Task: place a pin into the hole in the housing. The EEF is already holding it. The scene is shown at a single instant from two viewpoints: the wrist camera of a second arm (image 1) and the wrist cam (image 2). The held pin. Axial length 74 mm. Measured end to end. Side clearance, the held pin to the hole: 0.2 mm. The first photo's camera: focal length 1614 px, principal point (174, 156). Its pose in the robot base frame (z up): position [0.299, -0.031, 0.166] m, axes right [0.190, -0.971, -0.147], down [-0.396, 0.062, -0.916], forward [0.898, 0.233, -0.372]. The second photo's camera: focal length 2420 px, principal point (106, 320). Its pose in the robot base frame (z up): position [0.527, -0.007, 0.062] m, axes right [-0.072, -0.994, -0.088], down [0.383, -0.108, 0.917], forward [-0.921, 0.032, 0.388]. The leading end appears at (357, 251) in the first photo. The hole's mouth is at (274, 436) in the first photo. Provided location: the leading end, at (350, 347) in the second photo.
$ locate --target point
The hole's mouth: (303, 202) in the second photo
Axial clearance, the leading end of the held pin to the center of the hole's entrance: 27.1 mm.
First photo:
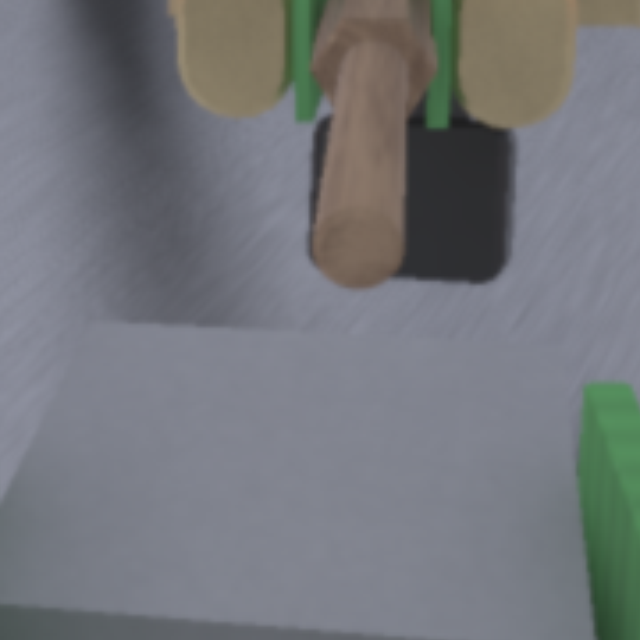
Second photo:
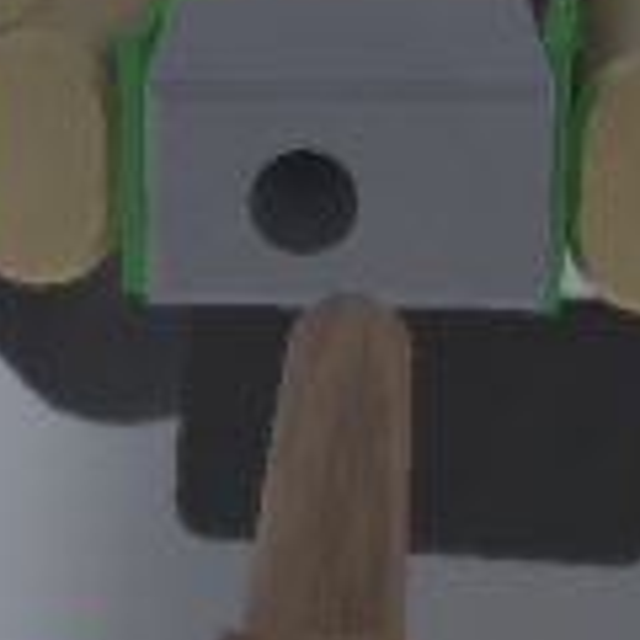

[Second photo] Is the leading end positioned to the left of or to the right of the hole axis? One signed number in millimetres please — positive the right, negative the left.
3.0

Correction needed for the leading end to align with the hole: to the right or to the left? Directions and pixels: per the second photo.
left

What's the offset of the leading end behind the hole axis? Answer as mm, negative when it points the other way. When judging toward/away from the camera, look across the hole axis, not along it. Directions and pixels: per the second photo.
0.0

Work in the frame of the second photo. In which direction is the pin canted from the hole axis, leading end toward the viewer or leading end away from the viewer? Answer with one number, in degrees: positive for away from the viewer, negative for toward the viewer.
0.7

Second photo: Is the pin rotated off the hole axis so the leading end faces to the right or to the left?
right
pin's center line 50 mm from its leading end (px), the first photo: (373, 61)
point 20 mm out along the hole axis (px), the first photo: (307, 291)
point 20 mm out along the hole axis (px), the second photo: (297, 303)
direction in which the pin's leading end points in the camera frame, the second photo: [0.13, -0.32, 0.94]
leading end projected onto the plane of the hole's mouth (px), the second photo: (350, 203)
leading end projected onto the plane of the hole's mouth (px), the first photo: (326, 439)

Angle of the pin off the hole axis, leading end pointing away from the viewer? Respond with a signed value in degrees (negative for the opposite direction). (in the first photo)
-1.0
